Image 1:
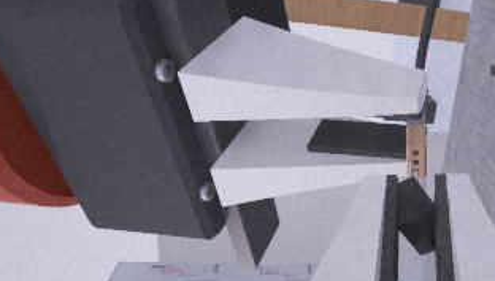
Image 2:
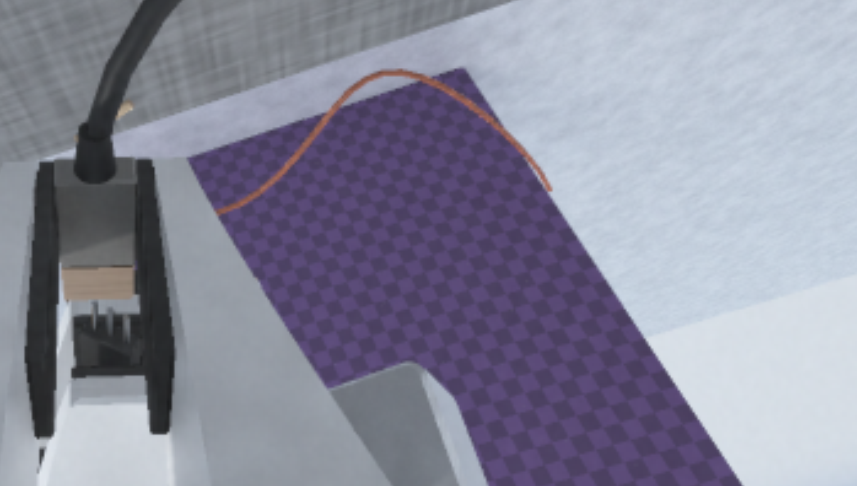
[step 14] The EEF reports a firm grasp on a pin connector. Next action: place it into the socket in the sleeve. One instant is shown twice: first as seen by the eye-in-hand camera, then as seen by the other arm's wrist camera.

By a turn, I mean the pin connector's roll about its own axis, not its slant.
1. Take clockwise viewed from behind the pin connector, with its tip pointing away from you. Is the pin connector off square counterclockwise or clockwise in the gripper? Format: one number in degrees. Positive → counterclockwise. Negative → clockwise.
30
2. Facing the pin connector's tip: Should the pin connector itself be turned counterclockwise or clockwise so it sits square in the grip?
Counterclockwise
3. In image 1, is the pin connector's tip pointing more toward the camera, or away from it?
Away
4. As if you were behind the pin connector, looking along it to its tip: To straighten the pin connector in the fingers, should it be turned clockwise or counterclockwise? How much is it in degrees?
30 degrees clockwise
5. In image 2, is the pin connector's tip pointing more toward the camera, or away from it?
Toward
